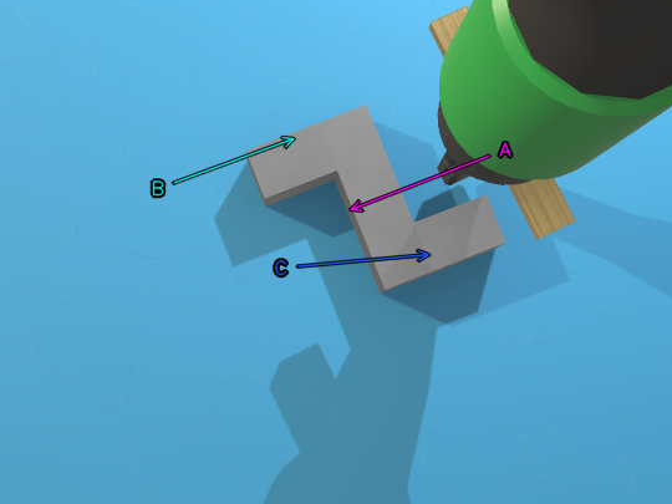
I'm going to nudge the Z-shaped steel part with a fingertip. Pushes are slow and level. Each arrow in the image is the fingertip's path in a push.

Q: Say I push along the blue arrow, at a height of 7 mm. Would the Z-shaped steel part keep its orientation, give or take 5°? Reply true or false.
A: false
